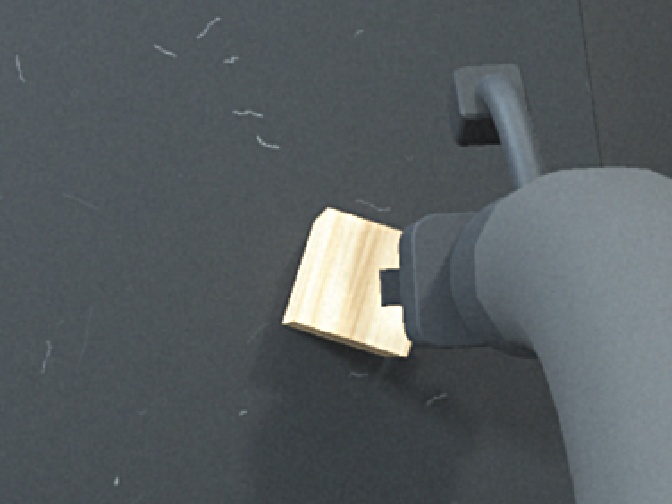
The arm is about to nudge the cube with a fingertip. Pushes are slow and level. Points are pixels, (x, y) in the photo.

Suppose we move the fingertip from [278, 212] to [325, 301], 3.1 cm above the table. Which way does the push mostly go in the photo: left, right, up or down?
down

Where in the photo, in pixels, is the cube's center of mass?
[358, 285]

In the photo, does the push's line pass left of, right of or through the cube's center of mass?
Left of it

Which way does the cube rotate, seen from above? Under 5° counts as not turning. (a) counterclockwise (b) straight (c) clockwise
a
